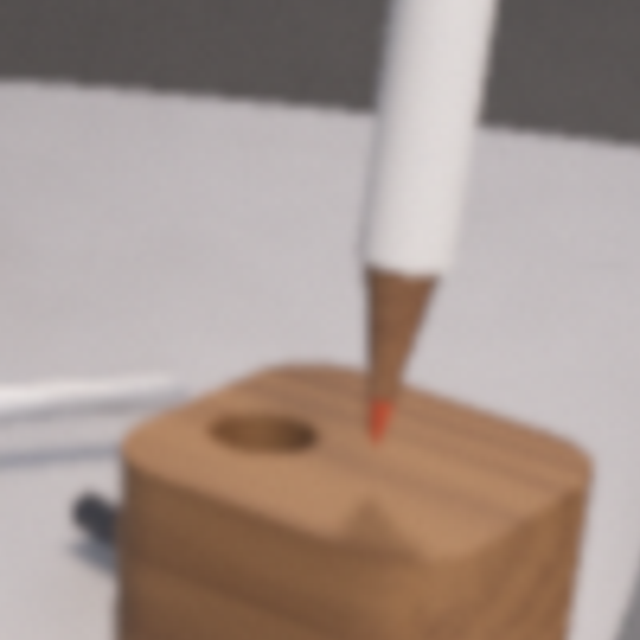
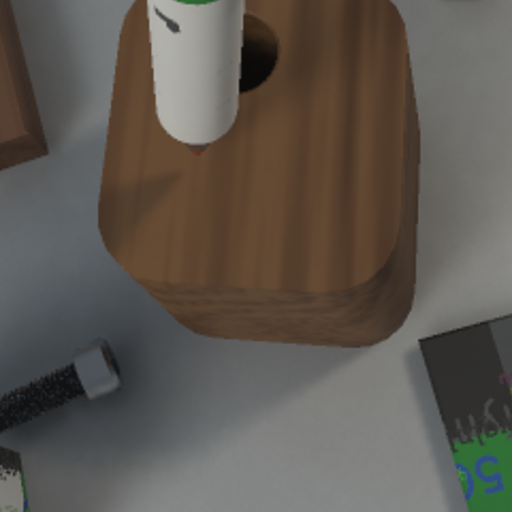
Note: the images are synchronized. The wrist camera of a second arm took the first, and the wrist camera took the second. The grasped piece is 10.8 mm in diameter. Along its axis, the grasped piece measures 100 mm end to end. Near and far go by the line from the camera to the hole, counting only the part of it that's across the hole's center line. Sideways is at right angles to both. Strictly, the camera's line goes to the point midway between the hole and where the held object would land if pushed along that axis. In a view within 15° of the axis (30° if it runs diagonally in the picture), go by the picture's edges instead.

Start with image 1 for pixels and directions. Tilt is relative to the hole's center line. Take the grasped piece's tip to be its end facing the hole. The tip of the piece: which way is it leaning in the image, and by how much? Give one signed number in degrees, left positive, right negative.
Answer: 4°
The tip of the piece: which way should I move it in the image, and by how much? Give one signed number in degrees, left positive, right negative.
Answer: -4°
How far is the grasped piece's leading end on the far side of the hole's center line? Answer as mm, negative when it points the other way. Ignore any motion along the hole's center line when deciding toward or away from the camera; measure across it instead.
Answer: -12.2
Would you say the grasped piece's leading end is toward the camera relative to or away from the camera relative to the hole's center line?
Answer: toward
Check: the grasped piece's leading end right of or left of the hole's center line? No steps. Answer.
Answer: right
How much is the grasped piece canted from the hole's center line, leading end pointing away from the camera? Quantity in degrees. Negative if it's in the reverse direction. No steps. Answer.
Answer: -9
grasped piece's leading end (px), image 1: (374, 443)
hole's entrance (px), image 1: (263, 432)
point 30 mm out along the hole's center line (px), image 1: (280, 192)
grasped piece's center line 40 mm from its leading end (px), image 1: (428, 94)
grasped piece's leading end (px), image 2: (197, 152)
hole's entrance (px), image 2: (235, 51)
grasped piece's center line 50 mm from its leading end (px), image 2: (196, 23)
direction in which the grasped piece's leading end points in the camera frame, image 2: [0.00, 0.44, 0.90]
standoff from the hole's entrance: 5.0 mm
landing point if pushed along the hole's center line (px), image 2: (203, 162)
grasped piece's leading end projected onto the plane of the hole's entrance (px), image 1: (370, 483)
